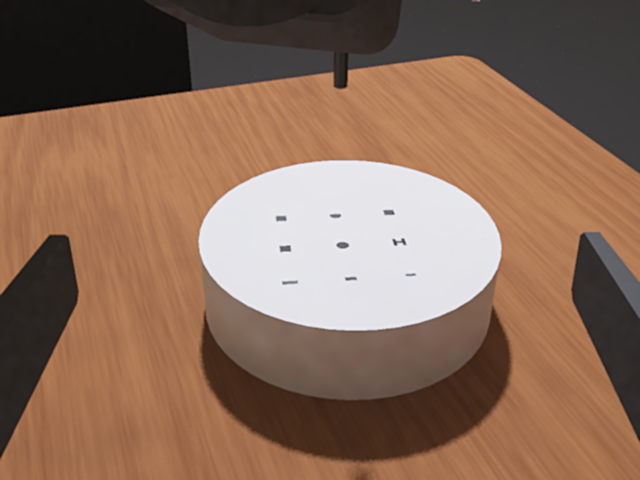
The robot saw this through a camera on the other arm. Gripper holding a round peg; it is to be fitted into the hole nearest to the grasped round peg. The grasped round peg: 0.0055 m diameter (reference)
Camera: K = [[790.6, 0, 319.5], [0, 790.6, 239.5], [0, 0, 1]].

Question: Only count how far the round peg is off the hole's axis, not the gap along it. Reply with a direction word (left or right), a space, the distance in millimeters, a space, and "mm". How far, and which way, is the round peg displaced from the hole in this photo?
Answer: left 2.6 mm
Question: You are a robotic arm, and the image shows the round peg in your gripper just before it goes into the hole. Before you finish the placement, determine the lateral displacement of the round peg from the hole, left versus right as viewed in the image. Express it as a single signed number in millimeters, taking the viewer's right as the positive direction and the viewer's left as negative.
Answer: -2.6 mm
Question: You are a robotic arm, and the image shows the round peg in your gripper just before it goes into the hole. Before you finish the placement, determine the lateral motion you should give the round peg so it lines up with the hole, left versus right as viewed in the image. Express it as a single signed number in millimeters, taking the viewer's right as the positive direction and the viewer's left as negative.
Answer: +2.6 mm
